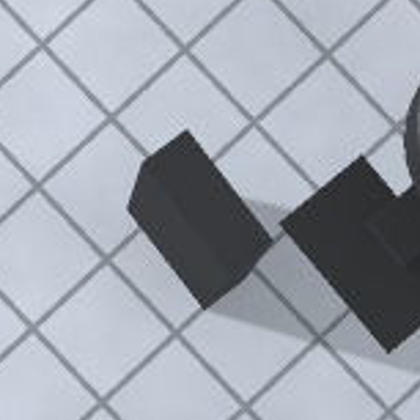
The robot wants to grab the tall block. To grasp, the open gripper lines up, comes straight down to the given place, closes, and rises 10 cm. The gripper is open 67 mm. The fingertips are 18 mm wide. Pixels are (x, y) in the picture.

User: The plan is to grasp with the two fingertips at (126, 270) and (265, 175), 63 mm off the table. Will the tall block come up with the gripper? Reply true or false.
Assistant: true
